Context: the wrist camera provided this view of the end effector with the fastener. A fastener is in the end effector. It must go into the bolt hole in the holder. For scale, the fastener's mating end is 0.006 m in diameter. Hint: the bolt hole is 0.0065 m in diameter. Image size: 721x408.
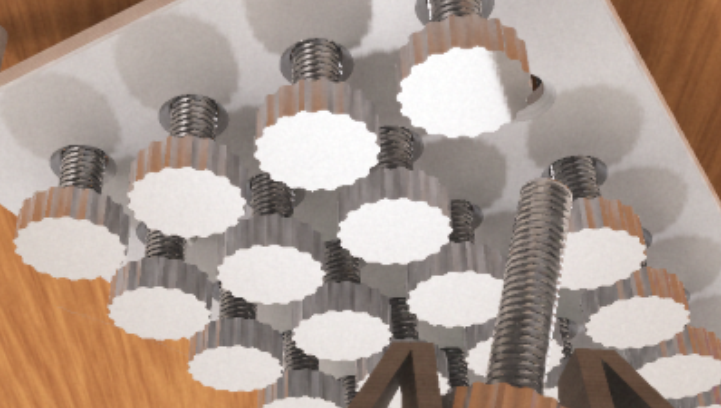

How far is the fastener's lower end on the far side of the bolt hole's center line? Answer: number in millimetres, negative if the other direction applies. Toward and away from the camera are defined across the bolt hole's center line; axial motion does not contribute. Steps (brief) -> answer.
Tip at [546, 194], bolt hole at [519, 98]
Gap along the axis ≈ 18.6 mm
Pushed straight in, it lands at [527, 73]
Its miss has a component of 23.3 px towards the camera
Scale that way ≈ 5.41 px/mm
Offset = 23.3 / 5.41 = 4.3 mm
So: -4.3

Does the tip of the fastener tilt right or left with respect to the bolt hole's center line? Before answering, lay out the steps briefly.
Tip at [546, 194]
20 mm back along its center line: [522, 341]
If it were straight, that would be at [571, 350]
The difference has a component of 47.6 px left
At about 10.04 px/mm, that's 47.6 / 10.04 = 4.7 mm
Its back end leans asin(4.7 / 20) = 14° that way, so its tip points right
So: right

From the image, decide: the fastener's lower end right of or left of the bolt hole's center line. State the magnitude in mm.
right, 1.4 mm

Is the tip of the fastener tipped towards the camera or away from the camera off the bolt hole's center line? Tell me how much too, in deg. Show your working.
If it were straight, the fastener would be seen about 54° from end-on
It's seen about 49° from end-on
Its back end leans 54 - 49 = 5° towards the camera, so its tip points away from the camera
So: away, 5°

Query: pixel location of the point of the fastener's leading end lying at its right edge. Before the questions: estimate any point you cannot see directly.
[572, 194]

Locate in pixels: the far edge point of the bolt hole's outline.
[522, 114]

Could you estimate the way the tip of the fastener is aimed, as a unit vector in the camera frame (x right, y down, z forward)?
[0.26, -0.75, 0.61]

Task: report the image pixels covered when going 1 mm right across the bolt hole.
8.1

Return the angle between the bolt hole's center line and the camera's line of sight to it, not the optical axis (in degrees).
49°

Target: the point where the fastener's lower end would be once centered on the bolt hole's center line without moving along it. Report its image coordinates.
[538, 217]
